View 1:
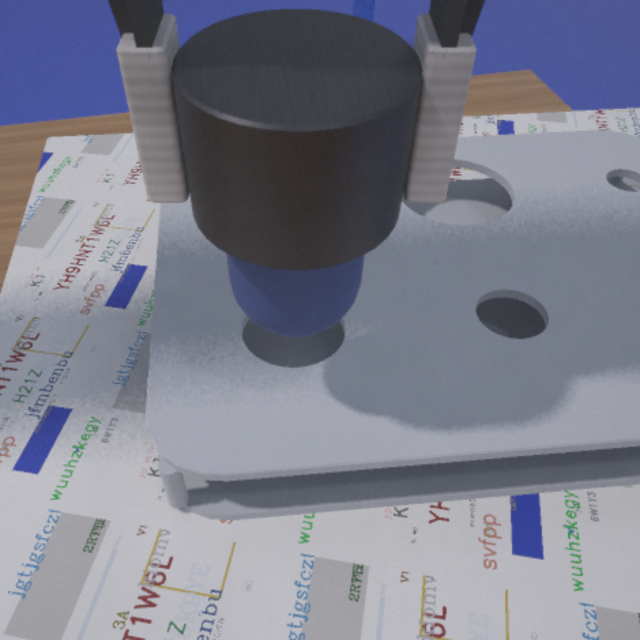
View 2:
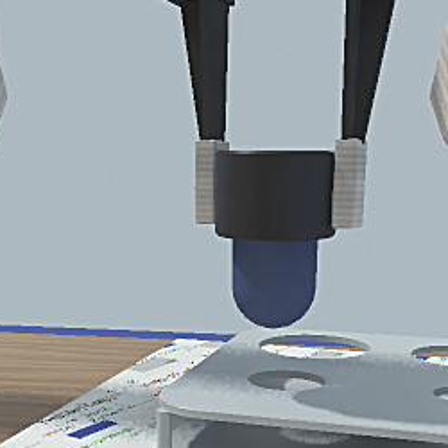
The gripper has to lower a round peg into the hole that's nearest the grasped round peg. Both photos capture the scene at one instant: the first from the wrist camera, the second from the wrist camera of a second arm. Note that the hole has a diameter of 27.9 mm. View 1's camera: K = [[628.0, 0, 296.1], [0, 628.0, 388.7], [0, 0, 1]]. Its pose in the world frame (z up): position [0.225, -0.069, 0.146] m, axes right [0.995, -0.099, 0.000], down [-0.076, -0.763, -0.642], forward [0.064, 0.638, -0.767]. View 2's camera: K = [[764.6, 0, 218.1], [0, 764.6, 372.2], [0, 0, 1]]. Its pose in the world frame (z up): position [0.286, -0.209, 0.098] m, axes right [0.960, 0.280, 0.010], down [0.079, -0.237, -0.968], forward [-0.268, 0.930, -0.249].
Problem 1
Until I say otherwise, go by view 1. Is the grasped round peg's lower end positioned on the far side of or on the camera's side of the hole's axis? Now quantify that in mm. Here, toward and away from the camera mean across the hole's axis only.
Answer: camera's side, 19 mm

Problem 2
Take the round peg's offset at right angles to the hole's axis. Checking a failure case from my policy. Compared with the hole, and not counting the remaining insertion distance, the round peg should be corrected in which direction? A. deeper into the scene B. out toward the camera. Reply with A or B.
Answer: A
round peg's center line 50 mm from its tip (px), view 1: [296, 91]
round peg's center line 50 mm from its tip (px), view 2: [276, 167]
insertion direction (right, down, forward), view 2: [-0.01, 0.97, 0.25]
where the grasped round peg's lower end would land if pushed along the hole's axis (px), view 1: [295, 384]
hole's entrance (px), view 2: [286, 379]
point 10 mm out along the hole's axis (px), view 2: [287, 352]
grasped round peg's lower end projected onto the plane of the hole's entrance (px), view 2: [271, 394]
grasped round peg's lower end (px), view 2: [273, 326]
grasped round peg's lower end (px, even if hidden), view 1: [295, 317]
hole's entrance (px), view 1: [293, 328]
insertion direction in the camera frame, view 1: [0.00, 0.64, 0.77]
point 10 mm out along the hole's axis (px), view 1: [293, 300]

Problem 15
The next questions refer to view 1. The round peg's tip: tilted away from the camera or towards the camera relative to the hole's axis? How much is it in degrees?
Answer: away, 2 degrees

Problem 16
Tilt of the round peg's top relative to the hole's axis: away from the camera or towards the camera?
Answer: towards
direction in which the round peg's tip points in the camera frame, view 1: [-0.01, 0.61, 0.79]

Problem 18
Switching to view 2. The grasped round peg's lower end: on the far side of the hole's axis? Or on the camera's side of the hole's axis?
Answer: camera's side

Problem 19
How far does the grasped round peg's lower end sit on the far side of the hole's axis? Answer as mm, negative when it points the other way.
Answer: -19
